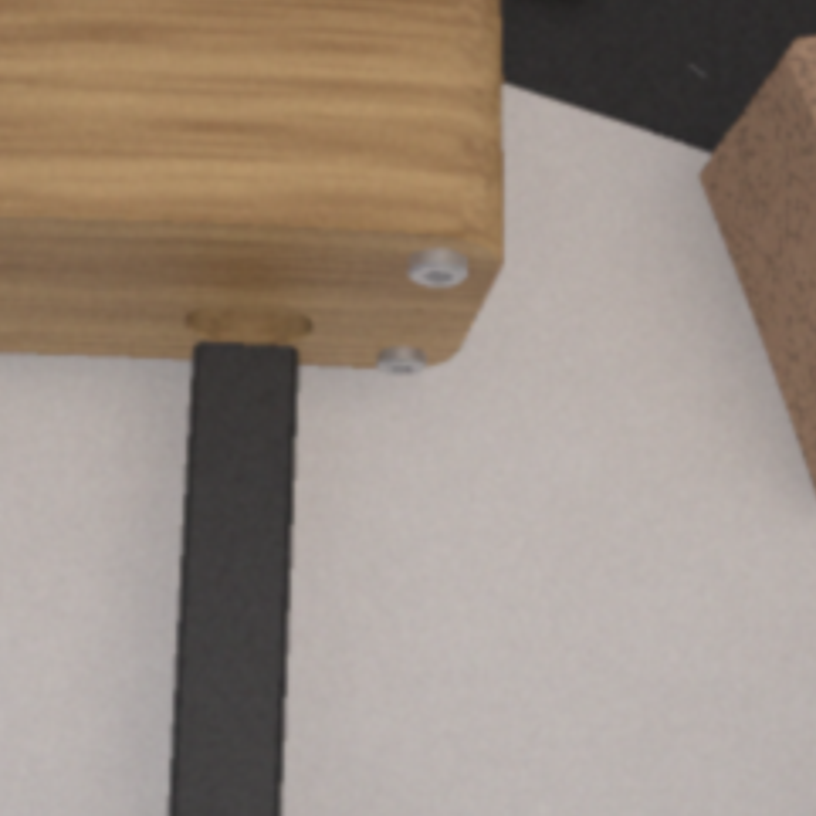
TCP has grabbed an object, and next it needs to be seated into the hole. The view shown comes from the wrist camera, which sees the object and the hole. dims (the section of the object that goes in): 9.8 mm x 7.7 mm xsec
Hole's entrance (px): (249, 325)
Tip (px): (246, 352)
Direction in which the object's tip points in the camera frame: [0.04, -0.98, 0.19]
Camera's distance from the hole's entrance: 12.5 cm
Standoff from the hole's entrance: 2 mm
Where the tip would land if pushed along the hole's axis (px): (247, 330)
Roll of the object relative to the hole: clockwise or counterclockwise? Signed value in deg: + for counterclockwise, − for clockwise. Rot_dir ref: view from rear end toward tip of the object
0
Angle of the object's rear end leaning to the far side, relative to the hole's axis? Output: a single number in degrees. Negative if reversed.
0
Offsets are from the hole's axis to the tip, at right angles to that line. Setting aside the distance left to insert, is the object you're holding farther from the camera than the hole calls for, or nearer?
Farther
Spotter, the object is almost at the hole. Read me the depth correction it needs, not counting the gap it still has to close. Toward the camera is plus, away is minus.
+2 mm
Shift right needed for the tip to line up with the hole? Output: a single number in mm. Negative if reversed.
0
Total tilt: 0°
